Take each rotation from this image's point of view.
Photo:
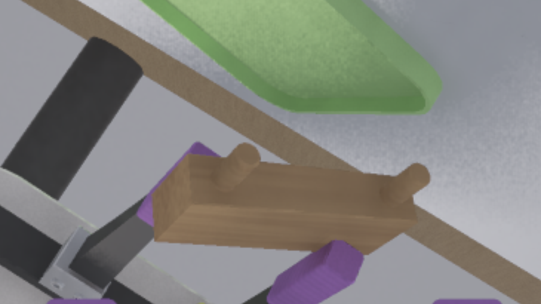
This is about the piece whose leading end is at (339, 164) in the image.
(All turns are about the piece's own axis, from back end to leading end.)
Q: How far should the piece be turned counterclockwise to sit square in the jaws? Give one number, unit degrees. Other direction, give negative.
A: -31.7

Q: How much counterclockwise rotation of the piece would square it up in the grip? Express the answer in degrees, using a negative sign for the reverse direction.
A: -31.7
